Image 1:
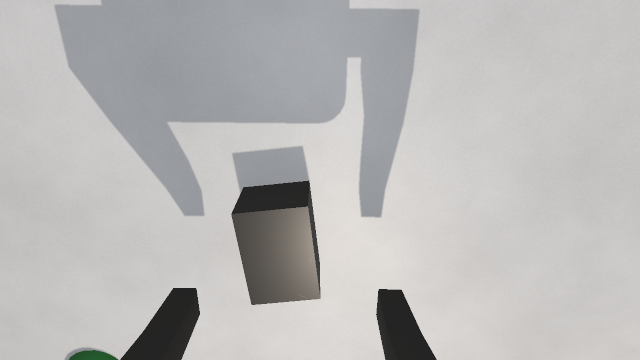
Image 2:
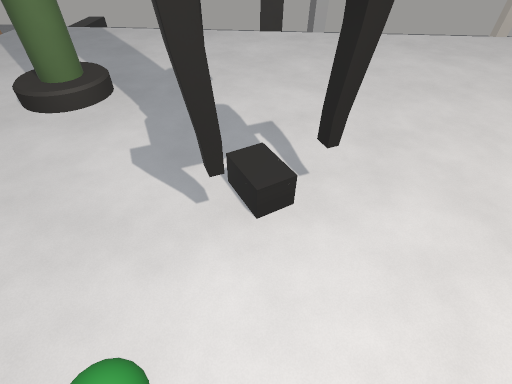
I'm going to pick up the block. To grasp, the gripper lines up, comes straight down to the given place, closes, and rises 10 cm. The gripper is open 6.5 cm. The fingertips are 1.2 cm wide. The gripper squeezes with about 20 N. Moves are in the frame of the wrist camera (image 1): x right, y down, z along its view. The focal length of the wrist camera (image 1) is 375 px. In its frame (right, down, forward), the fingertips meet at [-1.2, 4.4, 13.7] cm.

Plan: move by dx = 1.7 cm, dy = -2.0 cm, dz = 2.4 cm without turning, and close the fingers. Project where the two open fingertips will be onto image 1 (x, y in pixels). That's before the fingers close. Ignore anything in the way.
[257, 236] and [409, 237]

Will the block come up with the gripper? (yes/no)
no

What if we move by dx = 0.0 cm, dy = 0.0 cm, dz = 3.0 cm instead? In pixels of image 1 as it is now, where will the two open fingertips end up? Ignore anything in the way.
[220, 280] and [366, 281]

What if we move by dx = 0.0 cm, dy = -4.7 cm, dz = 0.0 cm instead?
[198, 171] and [377, 172]

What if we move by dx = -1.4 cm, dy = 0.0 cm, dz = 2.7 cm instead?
[186, 281] and [335, 281]

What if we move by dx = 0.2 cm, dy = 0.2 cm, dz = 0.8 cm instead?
[210, 299] and [380, 300]

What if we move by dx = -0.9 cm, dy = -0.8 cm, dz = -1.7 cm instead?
[152, 292] and [357, 293]
